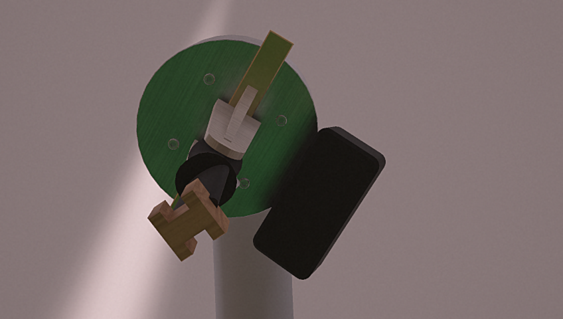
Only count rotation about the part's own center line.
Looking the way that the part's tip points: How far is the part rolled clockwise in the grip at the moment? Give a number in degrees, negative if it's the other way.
-25
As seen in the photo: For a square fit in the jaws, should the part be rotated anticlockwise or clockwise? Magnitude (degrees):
anticlockwise, 25°
